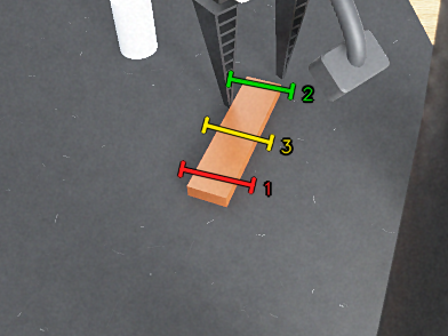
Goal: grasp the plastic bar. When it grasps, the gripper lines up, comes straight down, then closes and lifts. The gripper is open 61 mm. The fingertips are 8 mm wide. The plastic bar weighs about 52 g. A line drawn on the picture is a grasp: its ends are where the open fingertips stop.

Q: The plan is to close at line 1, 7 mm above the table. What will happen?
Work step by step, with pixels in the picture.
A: Open fingertips: (181, 169) and (252, 185)
Way in: clear.
The fingers overlap it by 5 mm from their tips.
Width at the pads: 34 mm
Once gripped, the pads press on it head-on.
Weight: about 52 g
Center of mass: (237, 136), 50 mm horizontally from the middle of where it's gripped
The pads can hold that.
Answer: It's held firmly, and lifts cleanly.
